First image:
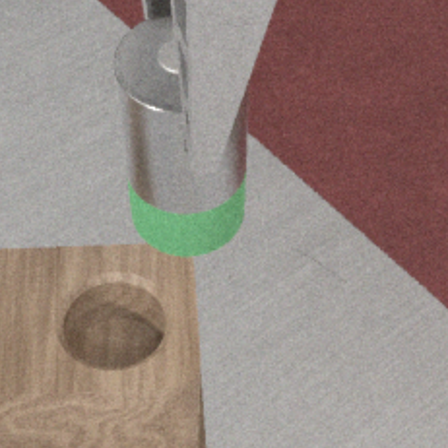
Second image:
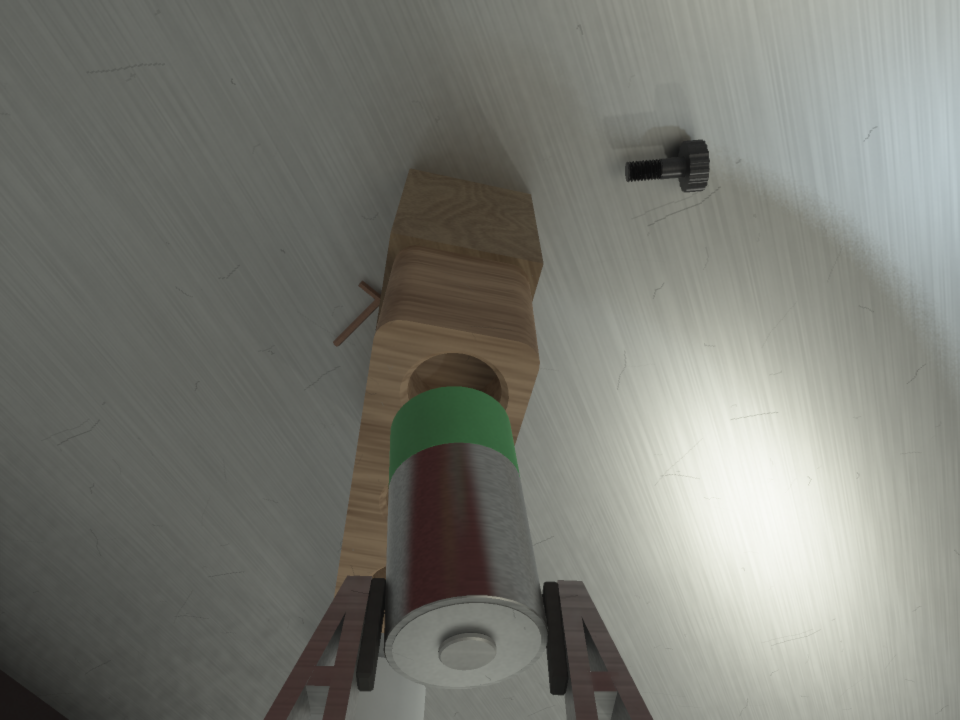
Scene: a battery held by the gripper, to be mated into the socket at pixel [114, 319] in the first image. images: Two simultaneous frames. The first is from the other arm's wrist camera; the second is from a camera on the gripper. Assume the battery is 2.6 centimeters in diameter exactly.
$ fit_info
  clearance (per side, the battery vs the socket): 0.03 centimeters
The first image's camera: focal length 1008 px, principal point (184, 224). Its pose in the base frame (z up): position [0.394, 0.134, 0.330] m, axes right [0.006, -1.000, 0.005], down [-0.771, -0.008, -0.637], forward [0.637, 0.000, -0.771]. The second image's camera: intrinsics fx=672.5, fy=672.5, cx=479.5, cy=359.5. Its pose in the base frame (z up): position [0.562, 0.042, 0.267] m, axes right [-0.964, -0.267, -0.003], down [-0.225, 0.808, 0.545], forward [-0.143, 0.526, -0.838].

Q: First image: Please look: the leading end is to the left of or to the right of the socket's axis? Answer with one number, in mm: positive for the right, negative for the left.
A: 18.8
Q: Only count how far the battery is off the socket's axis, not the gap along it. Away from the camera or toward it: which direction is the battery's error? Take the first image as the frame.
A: Away from the camera.
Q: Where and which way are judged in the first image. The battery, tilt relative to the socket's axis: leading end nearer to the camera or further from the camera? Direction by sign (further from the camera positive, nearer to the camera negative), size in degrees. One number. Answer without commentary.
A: 6
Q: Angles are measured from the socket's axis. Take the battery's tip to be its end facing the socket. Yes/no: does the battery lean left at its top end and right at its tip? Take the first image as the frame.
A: yes
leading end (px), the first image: (187, 209)
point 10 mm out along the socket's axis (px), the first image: (112, 296)
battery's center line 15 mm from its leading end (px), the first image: (186, 170)
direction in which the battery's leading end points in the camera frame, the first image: [0.02, 0.56, 0.83]
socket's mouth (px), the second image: (454, 396)
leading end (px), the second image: (450, 432)
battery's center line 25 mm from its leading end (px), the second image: (457, 522)
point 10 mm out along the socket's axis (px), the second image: (452, 418)
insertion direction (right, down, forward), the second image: [0.00, -0.55, 0.84]
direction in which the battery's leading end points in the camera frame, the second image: [-0.09, -0.59, 0.80]
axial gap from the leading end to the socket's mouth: 38.9 mm
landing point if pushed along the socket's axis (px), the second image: (456, 338)
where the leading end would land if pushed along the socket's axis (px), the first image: (186, 306)
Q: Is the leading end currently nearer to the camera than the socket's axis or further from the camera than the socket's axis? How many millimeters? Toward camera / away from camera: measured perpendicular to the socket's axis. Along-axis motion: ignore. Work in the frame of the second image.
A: nearer, 19.0 mm
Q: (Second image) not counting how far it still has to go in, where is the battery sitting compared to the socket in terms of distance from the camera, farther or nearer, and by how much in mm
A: nearer, 19.0 mm
